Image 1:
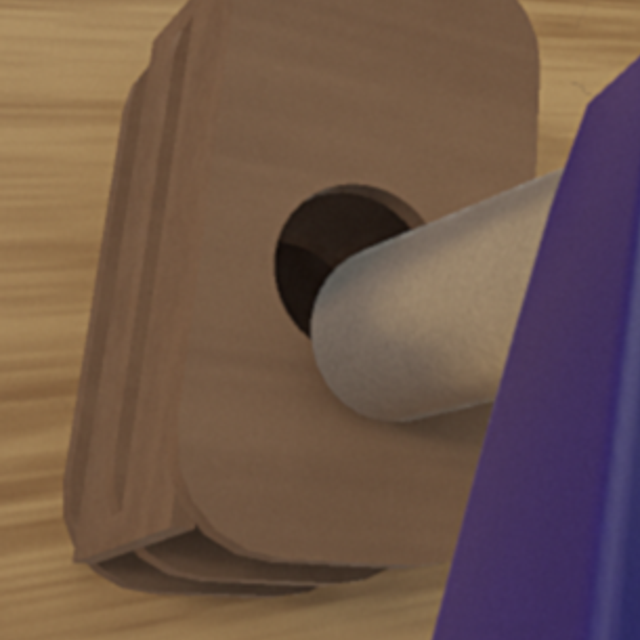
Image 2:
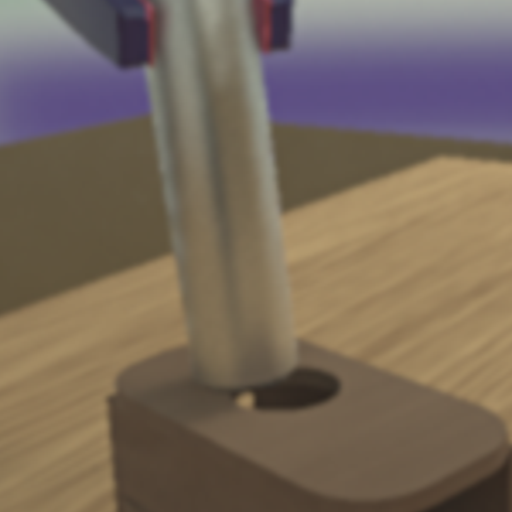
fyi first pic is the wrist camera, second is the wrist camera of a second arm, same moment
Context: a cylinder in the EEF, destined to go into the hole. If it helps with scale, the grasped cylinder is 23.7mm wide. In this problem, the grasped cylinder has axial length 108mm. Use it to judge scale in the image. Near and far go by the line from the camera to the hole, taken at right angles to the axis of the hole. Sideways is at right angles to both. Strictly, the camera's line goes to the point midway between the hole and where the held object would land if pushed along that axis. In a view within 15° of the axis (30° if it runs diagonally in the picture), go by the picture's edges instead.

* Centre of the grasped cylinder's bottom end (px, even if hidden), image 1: [387, 335]
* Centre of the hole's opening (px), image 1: [361, 269]
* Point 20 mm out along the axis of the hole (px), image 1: [424, 232]
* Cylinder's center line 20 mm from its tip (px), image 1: [461, 311]
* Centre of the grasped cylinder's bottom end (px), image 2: [246, 373]
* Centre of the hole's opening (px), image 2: [286, 388]
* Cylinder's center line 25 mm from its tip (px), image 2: [231, 267]
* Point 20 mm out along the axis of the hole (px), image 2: [281, 301]
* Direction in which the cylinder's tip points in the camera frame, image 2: [0.10, 0.97, 0.23]
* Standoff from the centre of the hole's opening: 2 mm
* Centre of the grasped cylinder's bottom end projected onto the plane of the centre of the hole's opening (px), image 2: [247, 381]
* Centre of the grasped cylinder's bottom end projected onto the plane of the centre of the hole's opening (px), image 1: [381, 338]
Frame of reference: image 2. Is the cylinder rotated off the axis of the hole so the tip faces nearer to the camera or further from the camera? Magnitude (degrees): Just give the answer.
0°
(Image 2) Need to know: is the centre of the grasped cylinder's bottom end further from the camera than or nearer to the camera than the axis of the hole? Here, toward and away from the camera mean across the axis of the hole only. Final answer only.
Further
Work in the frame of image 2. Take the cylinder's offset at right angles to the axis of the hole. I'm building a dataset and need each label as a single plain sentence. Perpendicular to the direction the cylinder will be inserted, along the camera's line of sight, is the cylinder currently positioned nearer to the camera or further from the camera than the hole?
It is positioned further from the camera.
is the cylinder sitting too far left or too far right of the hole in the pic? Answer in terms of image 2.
too far left
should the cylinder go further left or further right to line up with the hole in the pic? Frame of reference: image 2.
further right
